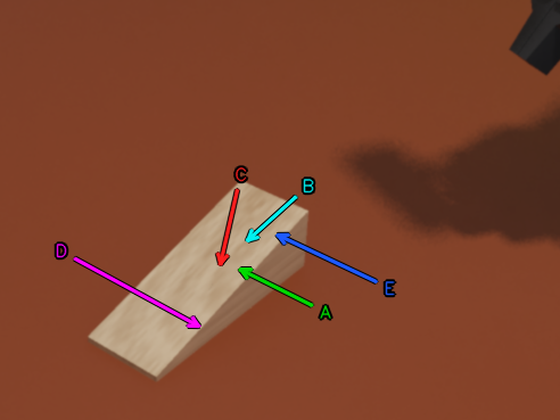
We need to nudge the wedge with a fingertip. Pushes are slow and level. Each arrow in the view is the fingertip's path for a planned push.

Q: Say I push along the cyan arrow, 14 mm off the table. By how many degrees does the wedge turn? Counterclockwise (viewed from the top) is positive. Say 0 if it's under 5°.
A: 0
